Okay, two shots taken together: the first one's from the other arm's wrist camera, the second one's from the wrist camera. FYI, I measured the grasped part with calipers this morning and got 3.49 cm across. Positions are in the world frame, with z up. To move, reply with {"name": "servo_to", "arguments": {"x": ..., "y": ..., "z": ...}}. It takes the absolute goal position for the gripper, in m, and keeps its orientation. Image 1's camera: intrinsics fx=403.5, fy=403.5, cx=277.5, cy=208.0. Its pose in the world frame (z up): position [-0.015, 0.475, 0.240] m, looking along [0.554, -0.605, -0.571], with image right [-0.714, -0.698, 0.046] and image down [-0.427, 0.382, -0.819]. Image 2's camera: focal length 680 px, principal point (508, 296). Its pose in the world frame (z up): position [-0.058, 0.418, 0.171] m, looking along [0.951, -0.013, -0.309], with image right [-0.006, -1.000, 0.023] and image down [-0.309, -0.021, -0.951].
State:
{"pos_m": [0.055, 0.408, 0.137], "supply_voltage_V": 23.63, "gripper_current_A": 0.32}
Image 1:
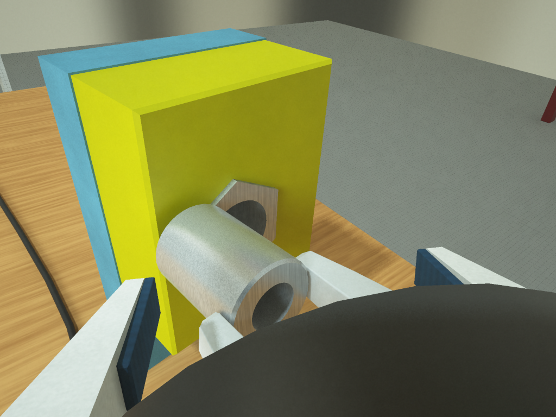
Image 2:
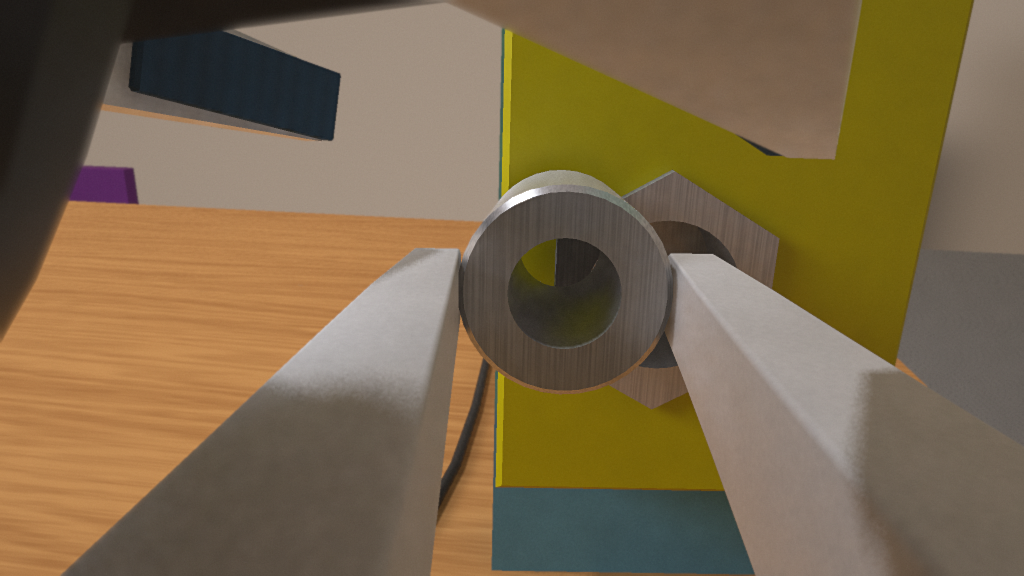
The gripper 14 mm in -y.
{"name": "servo_to", "arguments": {"x": 0.055, "y": 0.394, "z": 0.137}}
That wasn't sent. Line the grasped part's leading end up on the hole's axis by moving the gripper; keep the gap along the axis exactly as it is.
{"name": "servo_to", "arguments": {"x": 0.055, "y": 0.382, "z": 0.124}}
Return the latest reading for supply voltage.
23.63 V
